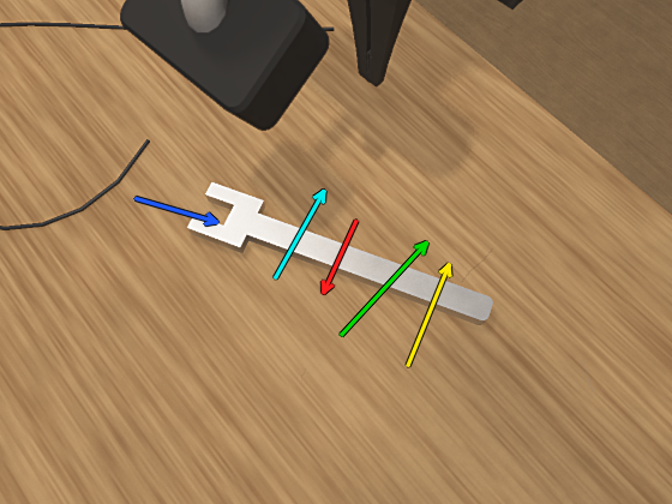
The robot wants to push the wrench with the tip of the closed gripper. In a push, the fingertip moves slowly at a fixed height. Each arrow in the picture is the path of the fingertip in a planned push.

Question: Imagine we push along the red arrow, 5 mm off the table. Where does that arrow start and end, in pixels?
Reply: From (356, 221) to (323, 292)

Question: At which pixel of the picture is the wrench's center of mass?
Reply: (326, 253)

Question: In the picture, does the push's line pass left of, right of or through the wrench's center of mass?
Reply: Right of it

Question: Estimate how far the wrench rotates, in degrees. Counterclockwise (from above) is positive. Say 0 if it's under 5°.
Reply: -23
